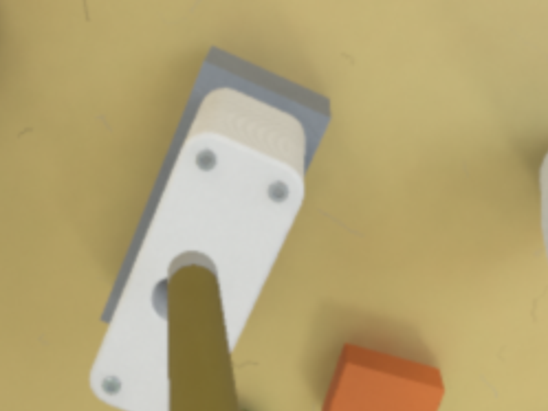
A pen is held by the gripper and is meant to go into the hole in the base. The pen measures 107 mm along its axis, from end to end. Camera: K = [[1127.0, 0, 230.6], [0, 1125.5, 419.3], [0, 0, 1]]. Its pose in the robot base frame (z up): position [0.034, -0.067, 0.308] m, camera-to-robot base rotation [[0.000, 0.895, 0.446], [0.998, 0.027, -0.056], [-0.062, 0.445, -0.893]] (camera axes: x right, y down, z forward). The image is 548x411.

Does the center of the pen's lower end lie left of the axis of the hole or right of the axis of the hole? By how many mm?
1.7 mm right
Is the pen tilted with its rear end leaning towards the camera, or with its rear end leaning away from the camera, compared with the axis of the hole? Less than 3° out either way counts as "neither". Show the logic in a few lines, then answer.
If it were straight, the pen would be seen about 20° from end-on
It's seen about 16° from end-on
Its rear end leans 20 - 16 = 4° towards the camera, so its leading end points away from the camera
Answer: towards
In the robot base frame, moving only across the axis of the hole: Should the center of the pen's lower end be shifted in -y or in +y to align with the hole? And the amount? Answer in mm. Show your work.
Move right ≈ -1.7 mm, along [0.28, 0.96, 0.00]
Move away from the camera ≈ 15.0 mm, along [0.96, -0.28, 0.00]
y: -1.7 × 0.96 + 15.0 × -0.28 = -5.8 mm
Answer: 5.8 mm -y
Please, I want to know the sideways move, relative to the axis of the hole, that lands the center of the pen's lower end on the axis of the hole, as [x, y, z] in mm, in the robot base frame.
[13.9, -5.9, 0.0]
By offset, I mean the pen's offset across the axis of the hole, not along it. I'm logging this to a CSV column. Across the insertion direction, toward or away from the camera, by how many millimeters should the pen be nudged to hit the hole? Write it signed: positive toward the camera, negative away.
-15.0
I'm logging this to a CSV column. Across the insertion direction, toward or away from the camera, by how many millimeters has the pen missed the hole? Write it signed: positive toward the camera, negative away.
15.0
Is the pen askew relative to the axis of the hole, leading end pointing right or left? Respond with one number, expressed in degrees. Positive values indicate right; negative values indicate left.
-6
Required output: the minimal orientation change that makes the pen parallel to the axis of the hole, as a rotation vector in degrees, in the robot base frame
[7, 3, 0]
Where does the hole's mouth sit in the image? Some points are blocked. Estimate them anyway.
(175, 300)
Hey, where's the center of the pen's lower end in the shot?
(192, 273)
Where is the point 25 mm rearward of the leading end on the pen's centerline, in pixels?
(195, 313)
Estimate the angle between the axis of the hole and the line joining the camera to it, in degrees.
21
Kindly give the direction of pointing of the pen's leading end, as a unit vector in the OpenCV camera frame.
[-0.06, -0.40, 0.91]
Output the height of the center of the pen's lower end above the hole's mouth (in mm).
22.1
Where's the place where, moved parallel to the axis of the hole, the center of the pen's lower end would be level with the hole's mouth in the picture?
(201, 239)
